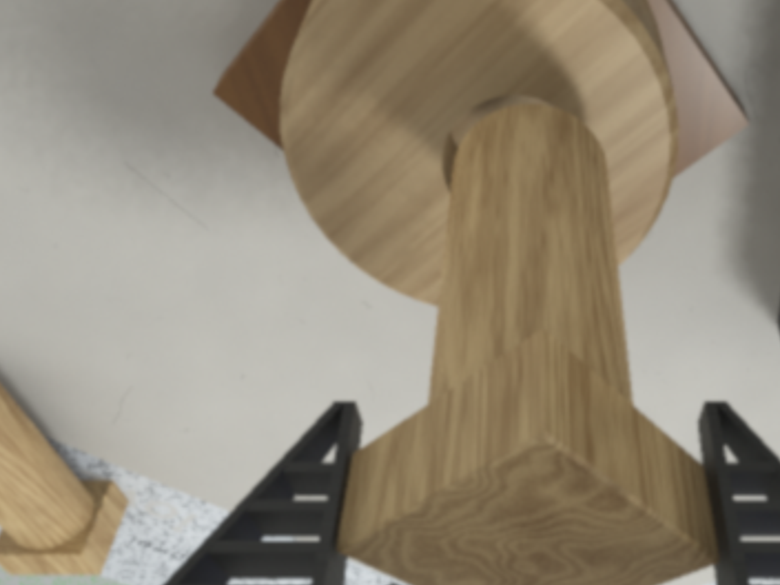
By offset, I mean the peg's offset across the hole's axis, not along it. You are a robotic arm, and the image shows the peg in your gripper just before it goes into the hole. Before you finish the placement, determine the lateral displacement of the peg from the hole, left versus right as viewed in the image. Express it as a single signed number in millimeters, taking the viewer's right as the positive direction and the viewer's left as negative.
+3 mm

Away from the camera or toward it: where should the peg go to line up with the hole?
Away from it

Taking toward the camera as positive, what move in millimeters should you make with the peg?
-5 mm

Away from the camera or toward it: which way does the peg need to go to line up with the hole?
away
